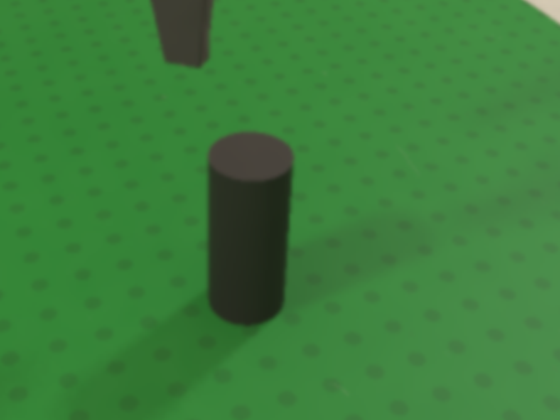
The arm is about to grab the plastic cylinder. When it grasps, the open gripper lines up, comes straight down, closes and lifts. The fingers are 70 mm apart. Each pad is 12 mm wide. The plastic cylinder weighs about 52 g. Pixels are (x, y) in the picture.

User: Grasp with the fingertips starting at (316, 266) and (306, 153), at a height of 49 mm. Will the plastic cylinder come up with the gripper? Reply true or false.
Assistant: false
